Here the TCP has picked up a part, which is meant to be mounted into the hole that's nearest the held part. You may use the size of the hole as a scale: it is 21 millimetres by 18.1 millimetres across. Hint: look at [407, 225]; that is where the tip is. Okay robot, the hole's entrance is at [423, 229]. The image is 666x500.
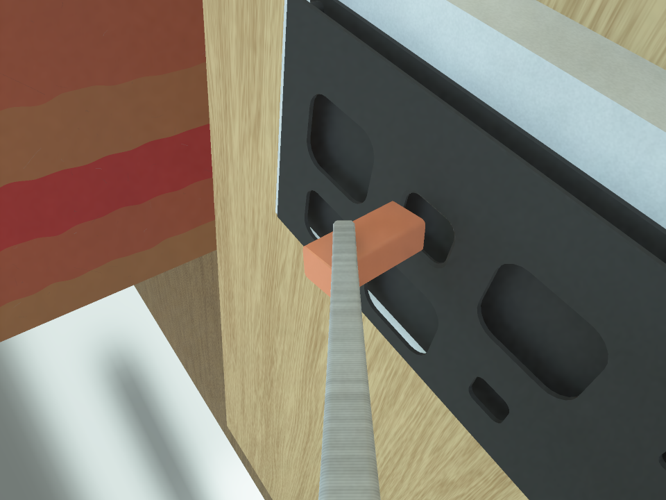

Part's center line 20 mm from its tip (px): [354, 254]
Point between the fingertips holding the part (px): [344, 250]
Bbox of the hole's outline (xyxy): [398, 193, 452, 264]
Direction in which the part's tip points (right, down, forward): [0.78, -0.42, 0.47]

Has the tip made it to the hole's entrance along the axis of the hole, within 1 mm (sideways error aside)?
No
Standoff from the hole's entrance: 9.0 mm
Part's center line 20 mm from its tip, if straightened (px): [353, 251]
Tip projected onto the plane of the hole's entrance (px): [429, 214]

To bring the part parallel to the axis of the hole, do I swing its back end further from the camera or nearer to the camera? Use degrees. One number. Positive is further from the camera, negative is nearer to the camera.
0

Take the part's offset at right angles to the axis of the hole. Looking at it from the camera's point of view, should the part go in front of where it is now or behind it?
behind

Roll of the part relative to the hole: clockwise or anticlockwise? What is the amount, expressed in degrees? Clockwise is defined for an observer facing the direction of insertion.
12° anticlockwise

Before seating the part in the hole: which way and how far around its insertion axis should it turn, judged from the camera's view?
clockwise 12°

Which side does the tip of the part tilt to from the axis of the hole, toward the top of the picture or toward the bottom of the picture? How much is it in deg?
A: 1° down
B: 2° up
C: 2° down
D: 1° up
B

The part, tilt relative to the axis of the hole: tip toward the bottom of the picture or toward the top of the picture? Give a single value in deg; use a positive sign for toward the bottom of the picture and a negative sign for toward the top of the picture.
-2
